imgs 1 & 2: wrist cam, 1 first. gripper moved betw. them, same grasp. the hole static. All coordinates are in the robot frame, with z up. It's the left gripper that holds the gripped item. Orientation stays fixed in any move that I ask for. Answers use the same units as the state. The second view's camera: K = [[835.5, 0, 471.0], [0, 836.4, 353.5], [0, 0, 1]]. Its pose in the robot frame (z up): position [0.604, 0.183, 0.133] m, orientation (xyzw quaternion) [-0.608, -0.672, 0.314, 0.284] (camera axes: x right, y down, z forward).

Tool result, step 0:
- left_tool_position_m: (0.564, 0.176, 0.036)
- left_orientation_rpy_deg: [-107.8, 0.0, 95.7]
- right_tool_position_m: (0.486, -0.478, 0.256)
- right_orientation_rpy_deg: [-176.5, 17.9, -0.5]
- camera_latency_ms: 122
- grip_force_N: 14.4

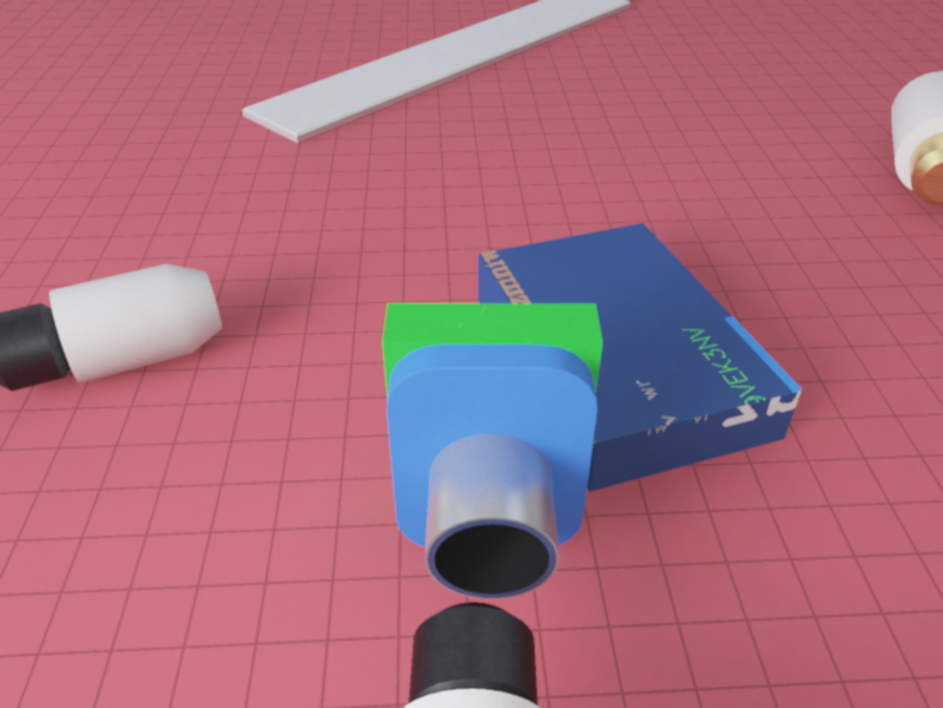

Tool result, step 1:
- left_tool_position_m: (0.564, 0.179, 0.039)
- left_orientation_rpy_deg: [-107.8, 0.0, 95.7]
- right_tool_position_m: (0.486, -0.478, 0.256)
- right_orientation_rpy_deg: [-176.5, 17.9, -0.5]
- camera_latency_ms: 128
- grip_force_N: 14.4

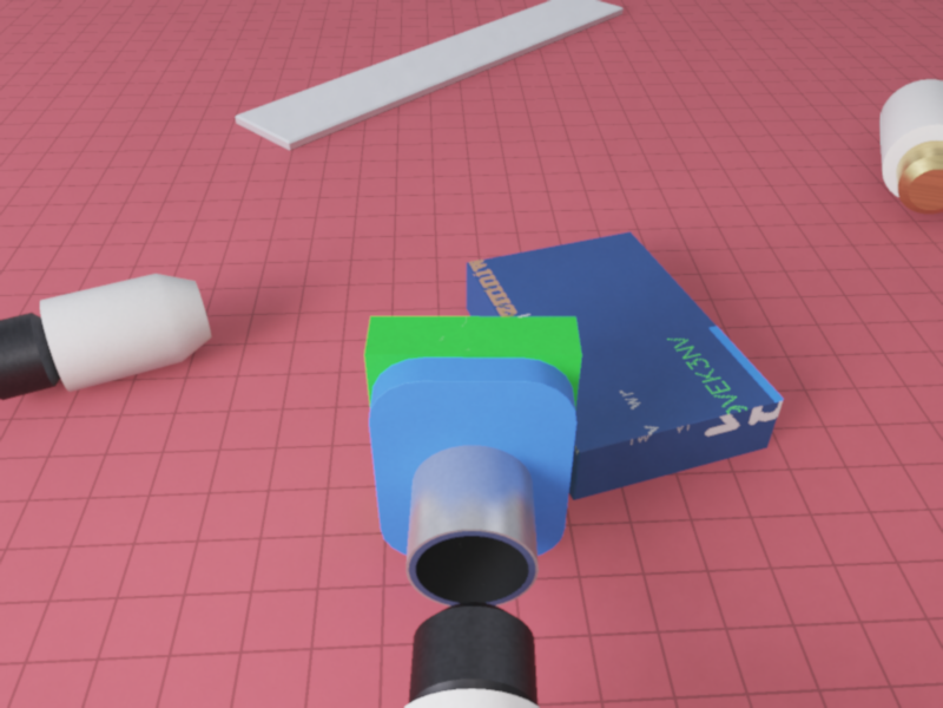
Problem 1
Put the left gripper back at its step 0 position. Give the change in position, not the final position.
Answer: (0.000, -0.003, -0.003)
